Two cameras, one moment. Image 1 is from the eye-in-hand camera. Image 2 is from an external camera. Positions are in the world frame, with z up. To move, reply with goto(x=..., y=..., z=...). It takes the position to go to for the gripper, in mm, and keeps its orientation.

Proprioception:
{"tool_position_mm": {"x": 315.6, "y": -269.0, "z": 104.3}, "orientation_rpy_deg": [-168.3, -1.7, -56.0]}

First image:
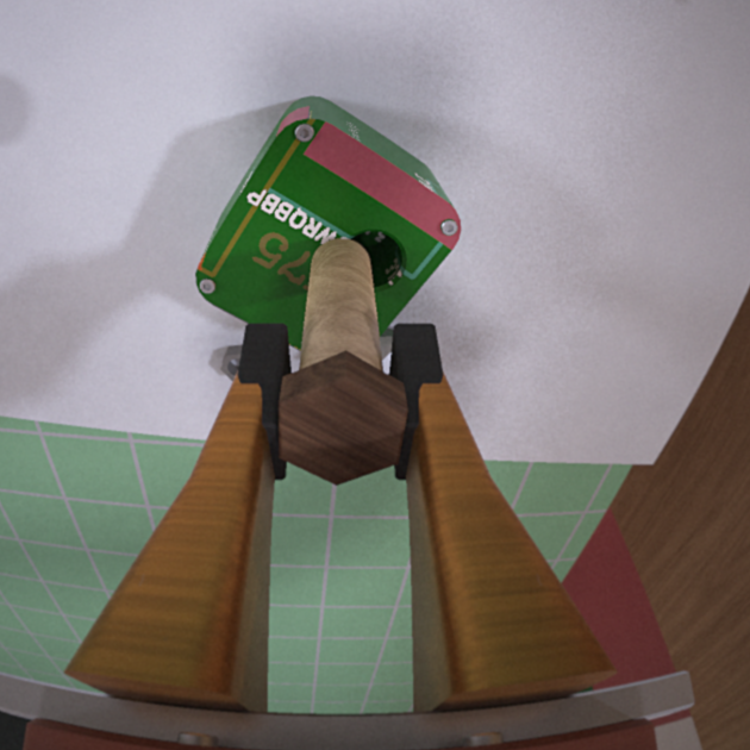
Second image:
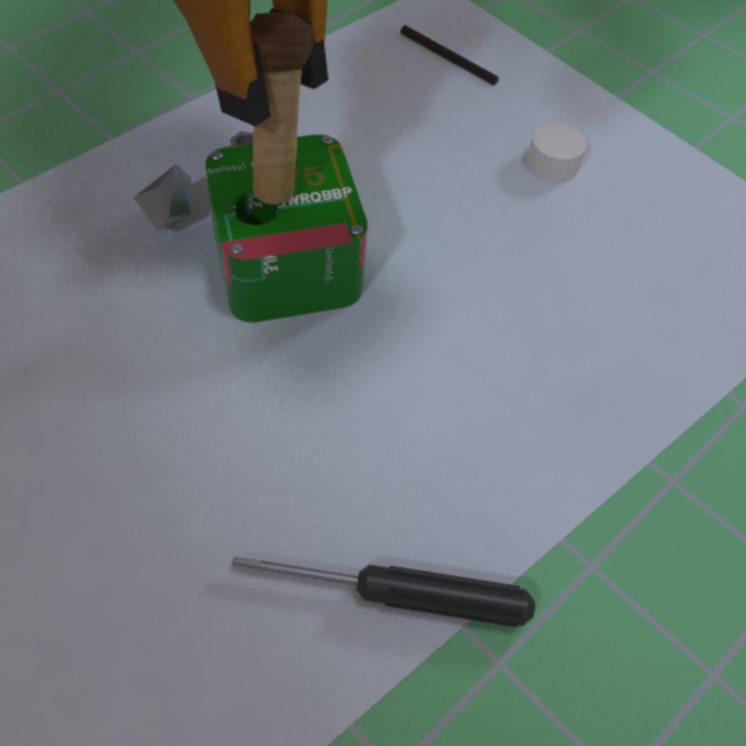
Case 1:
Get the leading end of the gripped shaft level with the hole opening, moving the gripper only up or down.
goto(x=315.6, y=-269.0, z=102.4)

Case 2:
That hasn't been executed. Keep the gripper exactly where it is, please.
goto(x=315.6, y=-269.0, z=104.3)
